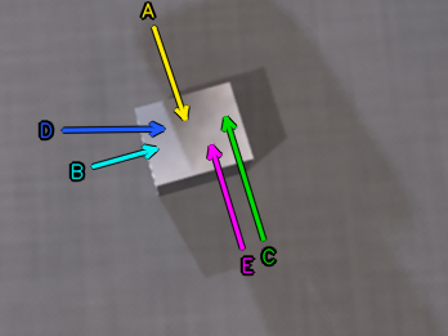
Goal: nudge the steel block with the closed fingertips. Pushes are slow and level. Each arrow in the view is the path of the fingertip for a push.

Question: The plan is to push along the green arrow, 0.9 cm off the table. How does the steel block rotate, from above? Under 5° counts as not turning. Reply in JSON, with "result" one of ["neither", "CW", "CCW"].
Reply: {"result": "CCW"}
